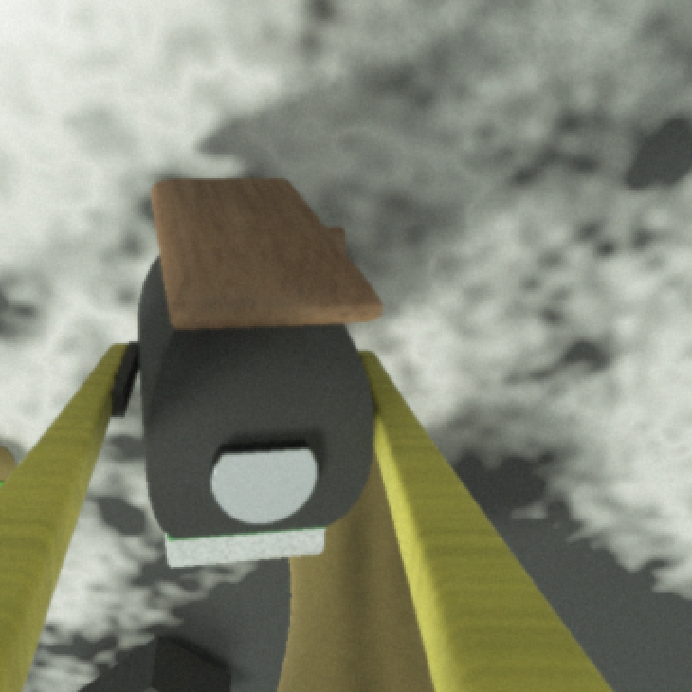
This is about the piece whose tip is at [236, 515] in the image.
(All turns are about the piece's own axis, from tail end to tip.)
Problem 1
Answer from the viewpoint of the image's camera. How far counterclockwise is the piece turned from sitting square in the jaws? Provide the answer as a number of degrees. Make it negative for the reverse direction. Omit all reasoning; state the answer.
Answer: 9.1
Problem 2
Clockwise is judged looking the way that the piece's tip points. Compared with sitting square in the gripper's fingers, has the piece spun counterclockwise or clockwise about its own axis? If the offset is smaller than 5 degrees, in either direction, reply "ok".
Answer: counterclockwise
